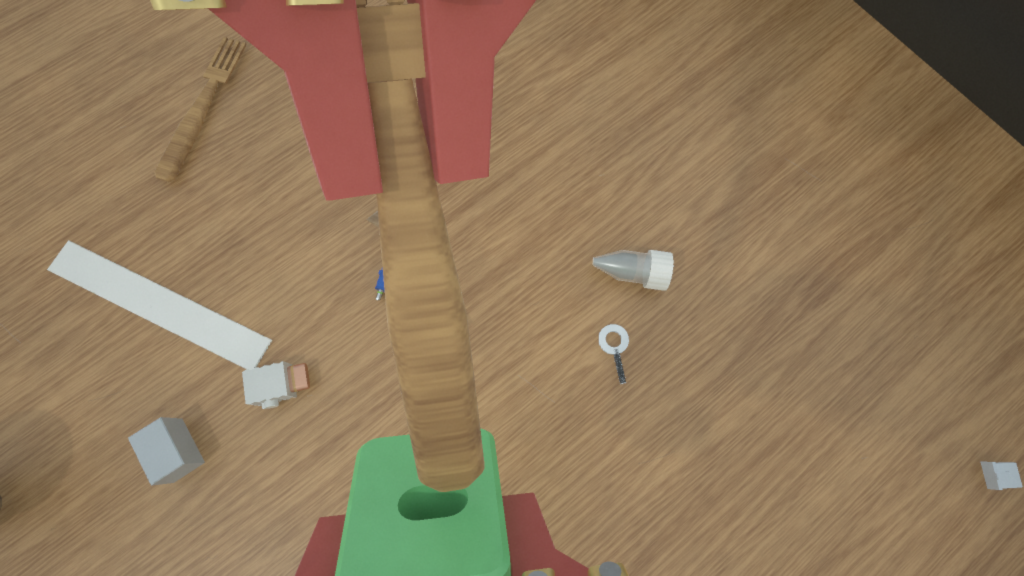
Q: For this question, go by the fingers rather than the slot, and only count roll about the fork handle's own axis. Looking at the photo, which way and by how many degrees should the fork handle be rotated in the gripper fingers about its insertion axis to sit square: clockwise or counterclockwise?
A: counterclockwise, 15°

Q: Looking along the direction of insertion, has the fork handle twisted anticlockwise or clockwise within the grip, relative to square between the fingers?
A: clockwise

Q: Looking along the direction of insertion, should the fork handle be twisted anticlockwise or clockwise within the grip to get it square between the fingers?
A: anticlockwise

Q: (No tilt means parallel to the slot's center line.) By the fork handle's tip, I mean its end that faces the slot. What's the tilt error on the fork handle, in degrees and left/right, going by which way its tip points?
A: 2° right

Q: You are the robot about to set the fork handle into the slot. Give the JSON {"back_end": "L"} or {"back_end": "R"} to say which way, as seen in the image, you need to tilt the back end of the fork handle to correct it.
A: {"back_end": "R"}

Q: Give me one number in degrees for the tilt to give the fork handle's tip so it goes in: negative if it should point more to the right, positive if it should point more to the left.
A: +2°

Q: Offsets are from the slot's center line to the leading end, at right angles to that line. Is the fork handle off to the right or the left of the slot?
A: It's off to the right.

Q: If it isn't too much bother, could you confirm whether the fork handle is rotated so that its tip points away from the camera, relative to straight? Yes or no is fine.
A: Yes

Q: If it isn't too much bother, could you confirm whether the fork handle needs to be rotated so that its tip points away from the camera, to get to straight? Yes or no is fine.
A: No
